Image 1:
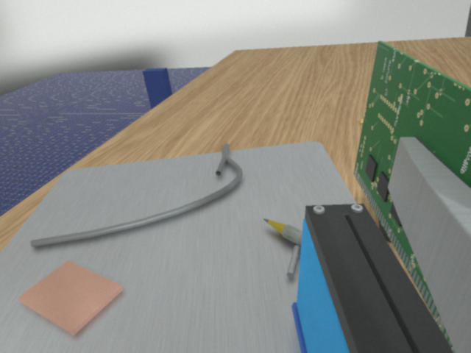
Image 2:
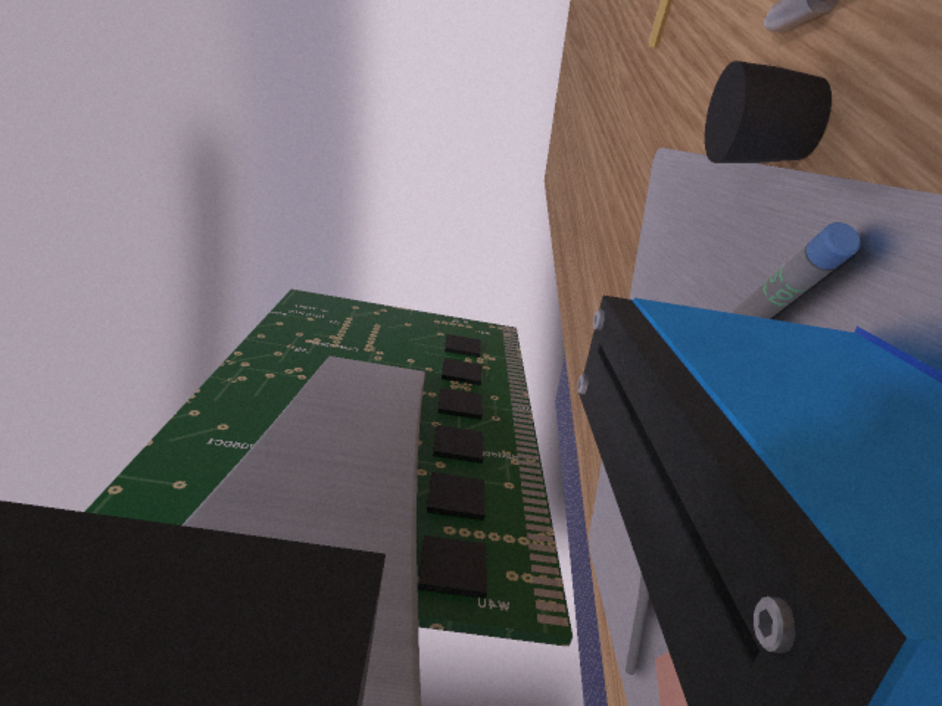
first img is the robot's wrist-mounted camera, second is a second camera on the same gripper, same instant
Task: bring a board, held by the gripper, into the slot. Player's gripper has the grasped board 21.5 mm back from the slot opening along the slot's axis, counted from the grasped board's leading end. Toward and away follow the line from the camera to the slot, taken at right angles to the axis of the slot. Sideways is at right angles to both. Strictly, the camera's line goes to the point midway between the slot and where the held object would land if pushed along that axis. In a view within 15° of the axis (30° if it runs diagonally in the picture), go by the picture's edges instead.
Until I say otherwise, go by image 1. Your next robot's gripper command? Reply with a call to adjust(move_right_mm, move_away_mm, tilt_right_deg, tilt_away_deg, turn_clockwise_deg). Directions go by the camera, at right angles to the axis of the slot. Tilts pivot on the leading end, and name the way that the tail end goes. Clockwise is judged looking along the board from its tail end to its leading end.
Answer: adjust(0.2, -0.1, -2, 0, -2)
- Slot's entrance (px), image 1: (384, 289)
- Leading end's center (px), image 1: (394, 244)
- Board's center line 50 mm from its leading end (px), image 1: (434, 105)
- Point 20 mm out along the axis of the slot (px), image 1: (394, 248)
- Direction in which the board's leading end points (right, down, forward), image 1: [0.00, 0.86, 0.50]
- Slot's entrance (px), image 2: (645, 440)
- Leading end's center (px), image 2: (533, 424)
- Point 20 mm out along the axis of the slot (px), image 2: (541, 425)
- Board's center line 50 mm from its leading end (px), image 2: (262, 381)
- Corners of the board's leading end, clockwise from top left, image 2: (517, 330), (570, 619), (567, 628), (516, 336)
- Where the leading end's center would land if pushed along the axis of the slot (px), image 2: (644, 440)
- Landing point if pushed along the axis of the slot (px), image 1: (384, 289)
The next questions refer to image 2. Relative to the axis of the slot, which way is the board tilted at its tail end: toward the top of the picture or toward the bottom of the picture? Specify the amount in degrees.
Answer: Up, 0.7°
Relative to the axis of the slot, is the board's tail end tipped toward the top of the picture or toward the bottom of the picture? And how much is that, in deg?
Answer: Up, 0.7°
